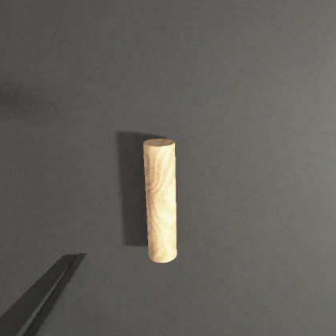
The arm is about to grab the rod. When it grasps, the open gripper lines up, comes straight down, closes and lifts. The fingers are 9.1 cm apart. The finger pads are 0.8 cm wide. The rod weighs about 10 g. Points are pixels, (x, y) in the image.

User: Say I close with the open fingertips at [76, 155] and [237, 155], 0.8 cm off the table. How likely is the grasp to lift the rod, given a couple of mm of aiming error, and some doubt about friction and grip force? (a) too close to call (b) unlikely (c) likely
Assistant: c
